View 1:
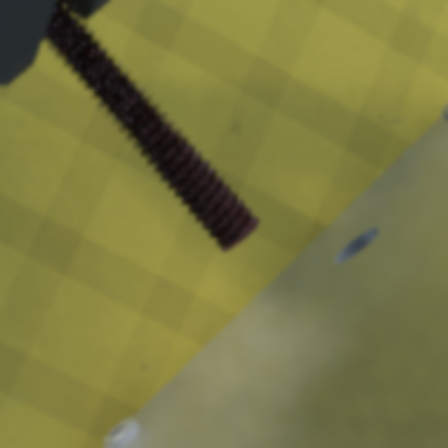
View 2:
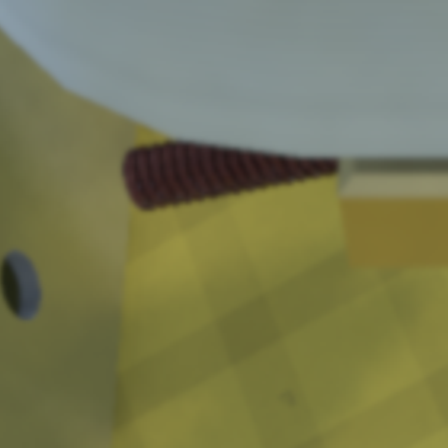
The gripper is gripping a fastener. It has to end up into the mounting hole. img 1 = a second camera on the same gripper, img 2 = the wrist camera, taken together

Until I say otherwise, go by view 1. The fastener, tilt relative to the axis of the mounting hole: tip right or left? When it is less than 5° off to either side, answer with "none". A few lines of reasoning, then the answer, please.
Tip at [241, 236]
30 mm back along its center line: [71, 40]
If it were straight, that would be at [73, 38]
The difference has a component of 2.9 px left
At about 8.82 px/mm, that's 2.9 / 8.82 = 0.3 mm
Its back end leans asin(0.3 / 30) = 1° that way, so its tip points right
=> none

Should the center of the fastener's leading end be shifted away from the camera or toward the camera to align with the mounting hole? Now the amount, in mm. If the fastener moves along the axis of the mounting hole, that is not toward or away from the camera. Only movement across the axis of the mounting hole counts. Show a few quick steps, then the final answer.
View 1: tip at [241, 236], mounting hole at [356, 245]
View 2: tip at [137, 180], mounting hole at [20, 285]
Let g be the gap along the axis, d the offset away from view 1's camera, and s the offset to the right in view 1
s ≈ -9.5 mm
In view 1 it looks 8.9 mm out along the axis: 0.97 g + 0.24 d + 0.01 s = 8.9
In view 2 it looks -7.6 mm across the axis (down is positive): 0.81 d + 0.59 s = -7.6
Solving: g = 9.9 mm, d = -2.5 mm
=> Away, 2.5 mm

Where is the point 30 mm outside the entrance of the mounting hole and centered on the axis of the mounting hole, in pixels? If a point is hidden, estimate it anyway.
[192, 49]

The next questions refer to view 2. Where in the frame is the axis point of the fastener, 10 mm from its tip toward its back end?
[238, 160]

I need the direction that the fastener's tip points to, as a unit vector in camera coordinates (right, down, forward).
[-0.95, 0.13, 0.27]

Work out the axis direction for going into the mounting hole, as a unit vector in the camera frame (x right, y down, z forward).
[-0.96, 0.12, 0.27]

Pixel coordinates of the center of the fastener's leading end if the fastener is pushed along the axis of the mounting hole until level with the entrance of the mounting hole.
[41, 197]

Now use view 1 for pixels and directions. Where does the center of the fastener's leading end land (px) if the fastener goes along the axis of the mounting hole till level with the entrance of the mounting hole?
[295, 300]
